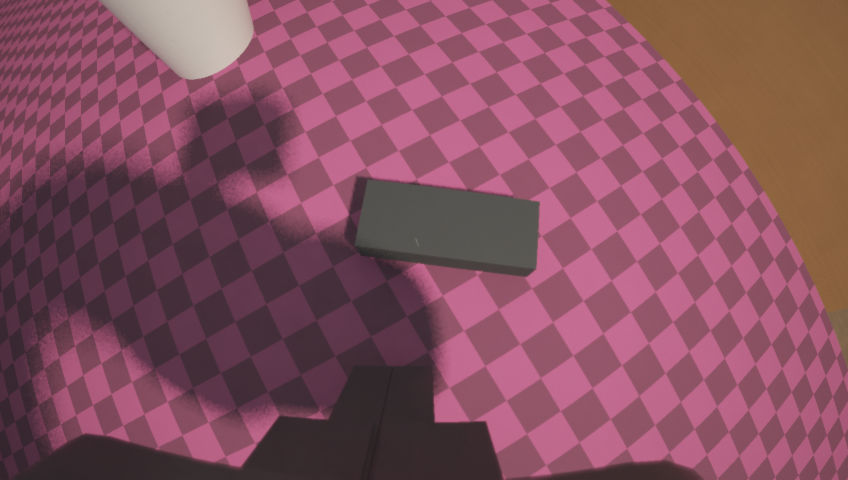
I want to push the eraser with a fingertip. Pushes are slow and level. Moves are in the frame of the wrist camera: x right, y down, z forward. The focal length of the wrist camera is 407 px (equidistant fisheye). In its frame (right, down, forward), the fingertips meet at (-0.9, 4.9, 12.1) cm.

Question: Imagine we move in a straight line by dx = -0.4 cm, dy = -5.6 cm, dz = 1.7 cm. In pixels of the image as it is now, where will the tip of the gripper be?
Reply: (384, 219)

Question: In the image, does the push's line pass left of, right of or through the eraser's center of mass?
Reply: Left of it

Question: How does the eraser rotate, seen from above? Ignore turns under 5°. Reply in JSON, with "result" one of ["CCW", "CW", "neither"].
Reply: {"result": "CW"}

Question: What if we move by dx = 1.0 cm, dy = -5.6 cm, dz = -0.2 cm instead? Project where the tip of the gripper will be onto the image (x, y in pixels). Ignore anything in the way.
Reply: (426, 213)

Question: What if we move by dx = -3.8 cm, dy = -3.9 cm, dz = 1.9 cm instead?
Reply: (292, 265)

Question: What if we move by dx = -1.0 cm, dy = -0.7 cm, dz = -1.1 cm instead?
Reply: (356, 384)

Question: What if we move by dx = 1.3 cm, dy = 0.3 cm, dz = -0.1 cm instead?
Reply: (436, 404)
